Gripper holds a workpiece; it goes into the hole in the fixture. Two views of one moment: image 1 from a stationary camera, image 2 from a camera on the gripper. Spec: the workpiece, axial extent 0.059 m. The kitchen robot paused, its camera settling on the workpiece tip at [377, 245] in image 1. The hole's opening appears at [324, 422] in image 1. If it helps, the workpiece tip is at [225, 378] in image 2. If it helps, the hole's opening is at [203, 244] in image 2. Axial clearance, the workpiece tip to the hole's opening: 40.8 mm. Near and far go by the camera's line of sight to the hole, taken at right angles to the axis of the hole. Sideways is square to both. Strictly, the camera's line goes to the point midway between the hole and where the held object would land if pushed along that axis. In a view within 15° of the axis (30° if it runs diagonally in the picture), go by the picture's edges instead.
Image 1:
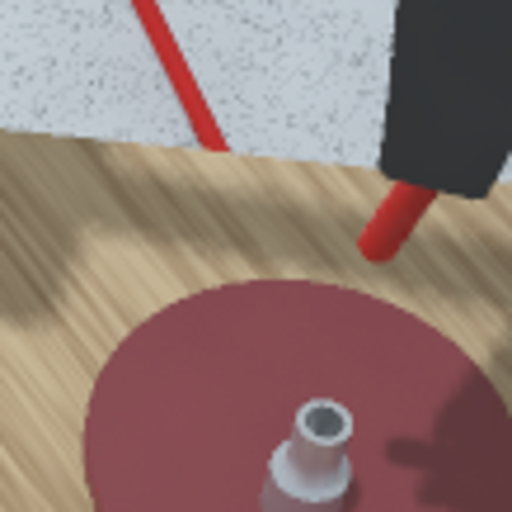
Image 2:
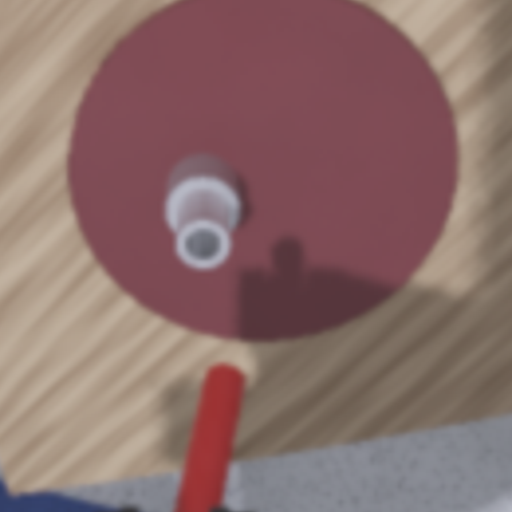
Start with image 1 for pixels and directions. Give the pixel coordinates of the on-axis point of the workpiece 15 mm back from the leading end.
[410, 197]
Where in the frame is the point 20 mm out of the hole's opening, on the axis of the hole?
[347, 345]
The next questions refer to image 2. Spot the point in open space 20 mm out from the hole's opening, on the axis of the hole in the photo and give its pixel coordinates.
[203, 304]
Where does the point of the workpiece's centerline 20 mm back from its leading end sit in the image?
[203, 481]
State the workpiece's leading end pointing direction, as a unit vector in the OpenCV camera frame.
[0.16, -0.55, 0.82]
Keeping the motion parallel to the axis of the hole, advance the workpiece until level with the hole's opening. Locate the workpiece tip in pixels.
[220, 244]
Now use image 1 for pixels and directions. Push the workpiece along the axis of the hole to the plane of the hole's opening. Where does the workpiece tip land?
[328, 408]
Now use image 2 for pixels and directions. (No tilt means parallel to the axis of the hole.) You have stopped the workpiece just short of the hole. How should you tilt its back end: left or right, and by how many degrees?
Right, 9°
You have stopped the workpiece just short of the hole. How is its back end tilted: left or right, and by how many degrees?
Left, 9°
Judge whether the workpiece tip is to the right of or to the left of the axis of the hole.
right
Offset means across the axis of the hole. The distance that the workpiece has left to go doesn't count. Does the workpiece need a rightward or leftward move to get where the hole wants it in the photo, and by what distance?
Leftward, 3 mm
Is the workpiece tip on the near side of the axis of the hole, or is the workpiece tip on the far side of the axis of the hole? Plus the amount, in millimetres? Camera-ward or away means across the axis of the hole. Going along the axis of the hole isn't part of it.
0 mm
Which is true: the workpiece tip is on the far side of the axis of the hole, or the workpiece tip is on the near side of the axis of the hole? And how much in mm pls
0 mm
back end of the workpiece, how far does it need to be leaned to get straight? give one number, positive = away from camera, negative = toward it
-9°
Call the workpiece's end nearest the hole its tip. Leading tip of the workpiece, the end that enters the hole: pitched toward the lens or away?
Toward the lens
